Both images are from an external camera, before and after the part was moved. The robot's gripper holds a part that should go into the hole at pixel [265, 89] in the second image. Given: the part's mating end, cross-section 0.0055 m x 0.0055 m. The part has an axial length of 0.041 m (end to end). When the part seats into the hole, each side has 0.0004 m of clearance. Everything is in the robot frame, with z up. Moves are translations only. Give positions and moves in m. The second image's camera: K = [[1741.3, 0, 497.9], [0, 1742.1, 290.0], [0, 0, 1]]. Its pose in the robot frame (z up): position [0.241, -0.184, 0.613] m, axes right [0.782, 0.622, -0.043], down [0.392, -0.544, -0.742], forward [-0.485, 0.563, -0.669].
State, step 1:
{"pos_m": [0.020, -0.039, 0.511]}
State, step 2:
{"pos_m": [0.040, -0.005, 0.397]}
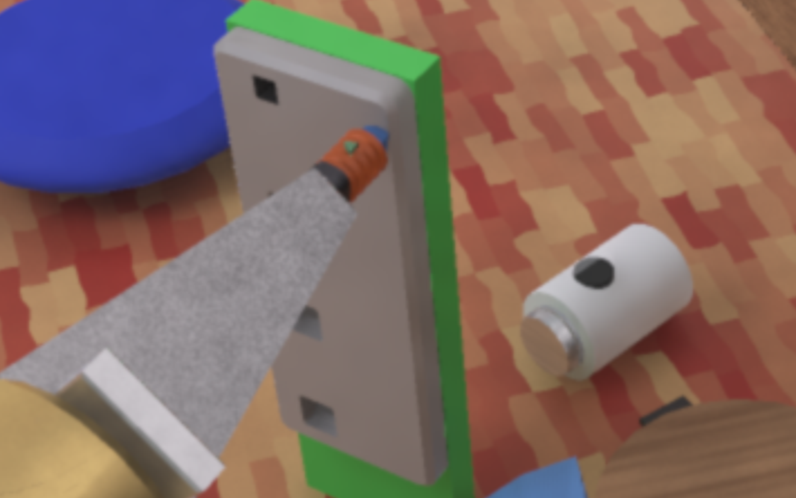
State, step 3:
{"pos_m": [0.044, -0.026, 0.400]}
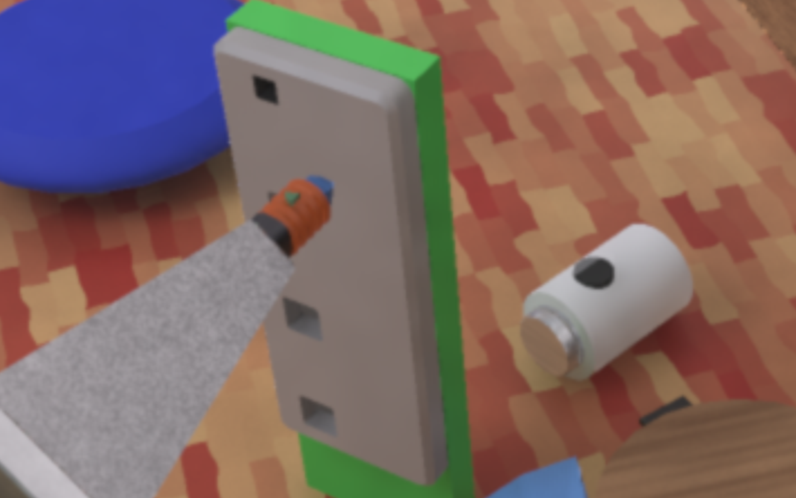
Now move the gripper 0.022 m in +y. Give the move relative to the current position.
[0.000, 0.022, 0.000]

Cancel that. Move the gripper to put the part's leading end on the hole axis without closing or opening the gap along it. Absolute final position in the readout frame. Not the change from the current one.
[0.013, -0.030, 0.399]
